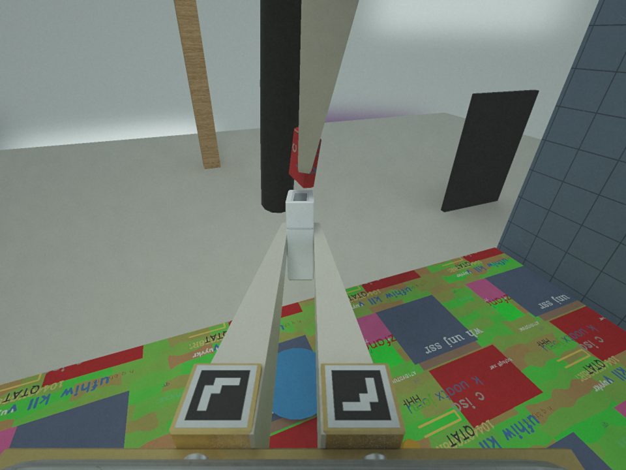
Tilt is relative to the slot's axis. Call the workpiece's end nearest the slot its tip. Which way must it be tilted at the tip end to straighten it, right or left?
right

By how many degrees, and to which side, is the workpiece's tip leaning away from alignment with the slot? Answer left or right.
8.1 degrees, left

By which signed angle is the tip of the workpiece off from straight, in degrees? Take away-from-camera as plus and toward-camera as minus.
+10.3°

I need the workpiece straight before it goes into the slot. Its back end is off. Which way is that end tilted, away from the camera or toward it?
Toward the camera.

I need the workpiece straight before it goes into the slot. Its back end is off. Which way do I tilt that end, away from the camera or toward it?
Away from the camera.

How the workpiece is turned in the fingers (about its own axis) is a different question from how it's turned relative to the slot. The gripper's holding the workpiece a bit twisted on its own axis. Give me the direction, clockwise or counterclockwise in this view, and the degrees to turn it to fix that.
Clockwise, 27.1°

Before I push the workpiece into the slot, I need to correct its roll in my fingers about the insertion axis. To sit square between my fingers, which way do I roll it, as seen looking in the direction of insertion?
Clockwise

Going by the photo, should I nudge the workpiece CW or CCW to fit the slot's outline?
Nudge it 27.1° CW.
